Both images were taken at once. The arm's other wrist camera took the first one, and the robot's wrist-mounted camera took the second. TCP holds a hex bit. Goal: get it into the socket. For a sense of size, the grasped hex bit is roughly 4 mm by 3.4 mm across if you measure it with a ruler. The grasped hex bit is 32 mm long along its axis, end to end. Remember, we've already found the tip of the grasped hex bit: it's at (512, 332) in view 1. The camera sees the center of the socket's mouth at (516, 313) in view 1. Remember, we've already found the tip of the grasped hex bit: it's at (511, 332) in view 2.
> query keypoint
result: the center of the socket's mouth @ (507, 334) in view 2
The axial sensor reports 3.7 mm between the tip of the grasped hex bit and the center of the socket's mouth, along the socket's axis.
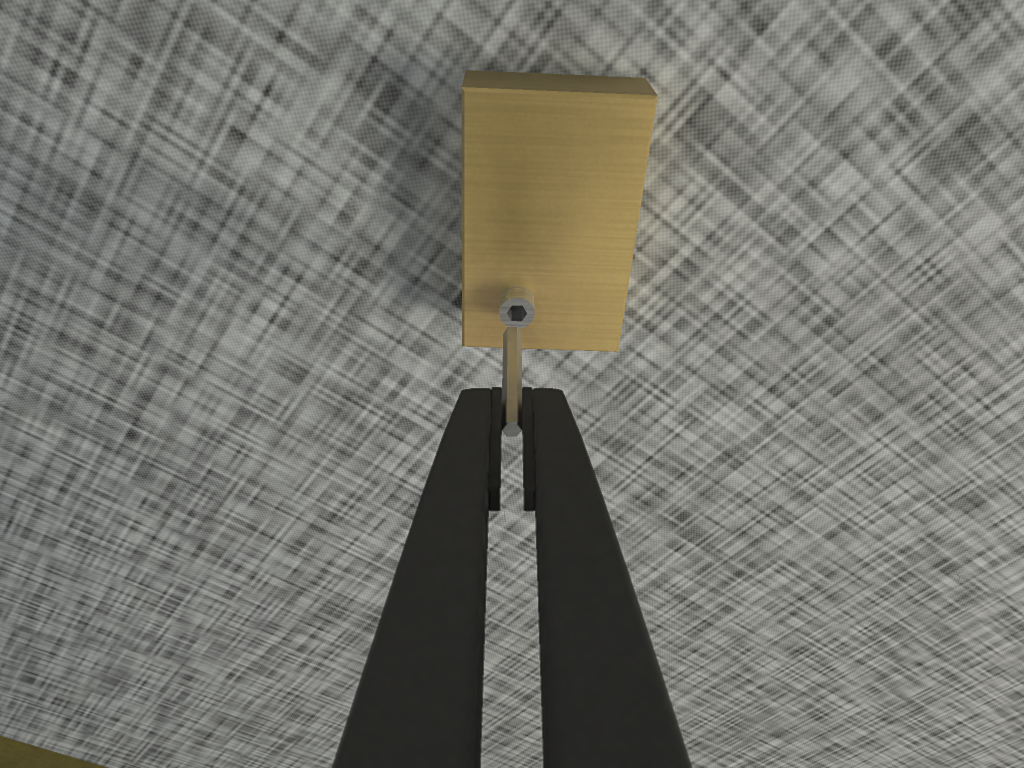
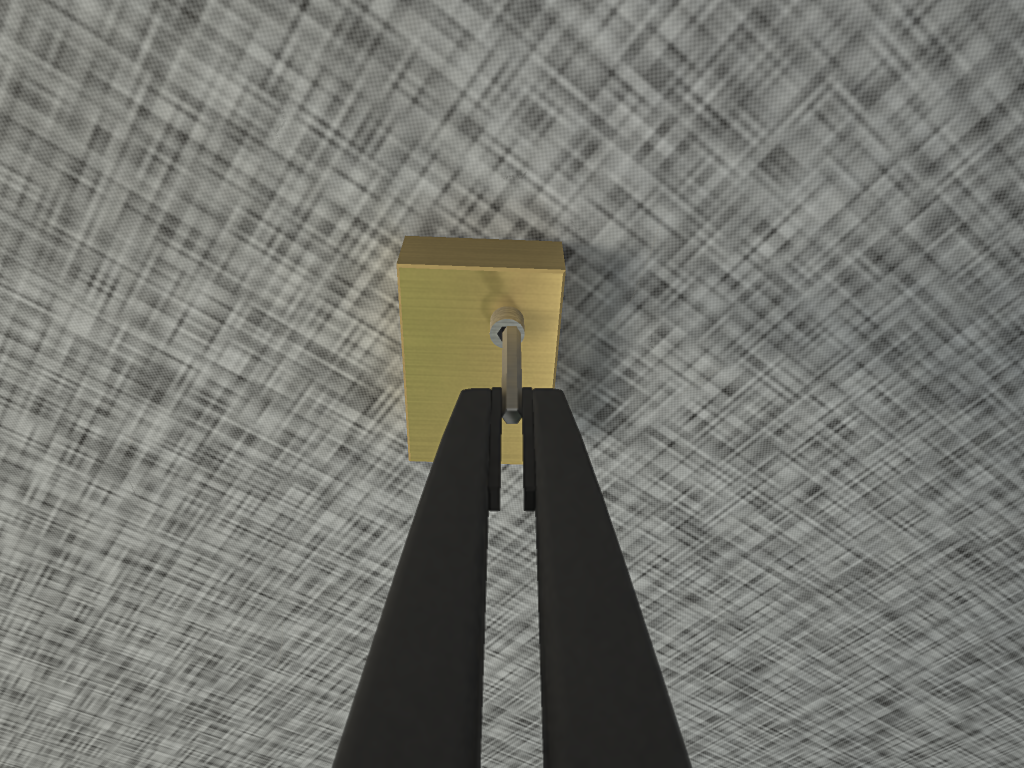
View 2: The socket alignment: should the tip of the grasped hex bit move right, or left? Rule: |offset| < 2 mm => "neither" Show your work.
Tip at (511, 332), socket at (507, 334)
Gap along the axis ≈ 3.7 mm
Pushed straight in, it lands at (511, 323)
Its miss has a component of 4.5 px right
Scale that way ≈ 4.48 px/mm
Offset = 4.5 / 4.48 = 1.0 mm
So: neither
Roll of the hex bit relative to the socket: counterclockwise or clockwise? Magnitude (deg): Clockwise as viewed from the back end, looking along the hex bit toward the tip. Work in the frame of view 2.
Counterclockwise, 2°
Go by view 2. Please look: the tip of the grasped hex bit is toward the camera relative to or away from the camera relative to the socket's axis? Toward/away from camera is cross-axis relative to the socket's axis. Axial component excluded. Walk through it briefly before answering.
View 2: tip at (511, 332), socket at (507, 334)
View 1: tip at (512, 332), socket at (516, 313)
Let g be the gap along the axis, d the offset away from view 2's camera, and s the offset to the right in view 2
s ≈ 1.0 mm
In view 2 it looks -0.4 mm out along the axis: 0.52 g + 0.85 d - 0.01 s = -0.4
In view 1 it looks 4.2 mm out along the axis: 0.5 g - 0.87 d - 0.02 s = 4.2
Solving: g = 3.7 mm, d = -2.7 mm
So: Toward
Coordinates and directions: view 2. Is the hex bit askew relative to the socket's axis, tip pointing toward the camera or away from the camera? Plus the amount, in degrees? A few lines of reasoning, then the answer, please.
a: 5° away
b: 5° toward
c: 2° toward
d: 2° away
If it were straight, the hex bit would be seen about 31° from end-on
It's seen about 29° from end-on
Its back end leans 31 - 29 = 2° toward the camera, so its tip points away from the camera
So: d
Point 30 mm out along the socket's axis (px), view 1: (517, 394)
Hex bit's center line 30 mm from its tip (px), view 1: (511, 424)
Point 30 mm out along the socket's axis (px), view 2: (506, 417)
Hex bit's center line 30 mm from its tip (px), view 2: (512, 412)
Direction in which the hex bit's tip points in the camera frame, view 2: [0.00, -0.54, 0.84]
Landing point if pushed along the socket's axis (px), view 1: (512, 324)
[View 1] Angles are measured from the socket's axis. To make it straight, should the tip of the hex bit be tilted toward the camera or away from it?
The tip should be tilted 3° away from the camera.
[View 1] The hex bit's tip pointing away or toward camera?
toward
